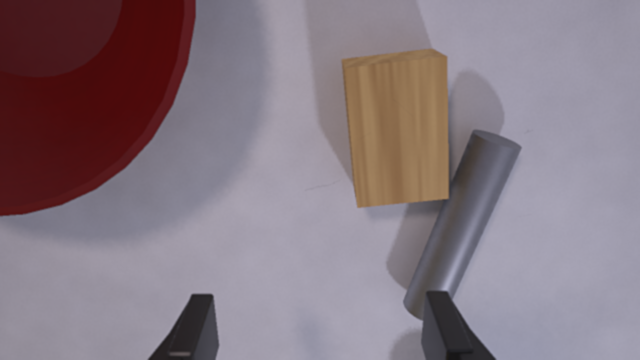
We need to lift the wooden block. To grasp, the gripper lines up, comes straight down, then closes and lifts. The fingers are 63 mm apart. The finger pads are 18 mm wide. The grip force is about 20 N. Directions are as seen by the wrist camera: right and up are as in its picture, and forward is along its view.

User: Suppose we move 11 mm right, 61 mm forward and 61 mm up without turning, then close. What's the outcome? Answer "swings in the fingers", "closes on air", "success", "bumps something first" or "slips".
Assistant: bumps something first

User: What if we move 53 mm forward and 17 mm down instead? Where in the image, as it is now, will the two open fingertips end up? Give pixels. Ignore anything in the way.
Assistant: [244, 323] and [395, 321]

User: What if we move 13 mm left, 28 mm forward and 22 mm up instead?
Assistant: [199, 236] and [371, 234]
